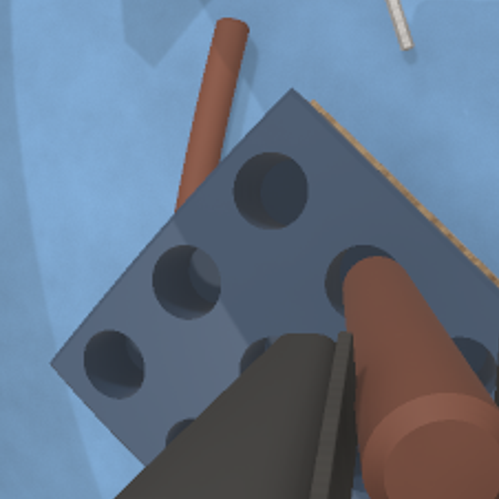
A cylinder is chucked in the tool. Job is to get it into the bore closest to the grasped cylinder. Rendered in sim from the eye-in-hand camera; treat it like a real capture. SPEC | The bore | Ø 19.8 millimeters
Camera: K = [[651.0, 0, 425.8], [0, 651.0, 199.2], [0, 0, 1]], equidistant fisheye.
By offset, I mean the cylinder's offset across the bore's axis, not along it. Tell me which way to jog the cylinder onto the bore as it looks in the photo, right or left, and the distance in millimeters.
Left, 4 millimeters
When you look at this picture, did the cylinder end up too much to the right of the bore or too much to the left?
right
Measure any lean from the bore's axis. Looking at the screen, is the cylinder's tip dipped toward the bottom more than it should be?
No
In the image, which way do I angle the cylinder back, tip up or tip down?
Tip down
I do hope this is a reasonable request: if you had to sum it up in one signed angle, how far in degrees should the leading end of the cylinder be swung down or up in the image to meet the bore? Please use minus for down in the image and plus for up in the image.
-4°
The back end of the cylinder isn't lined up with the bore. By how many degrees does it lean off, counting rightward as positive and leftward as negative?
+8°
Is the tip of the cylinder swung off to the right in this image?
No.
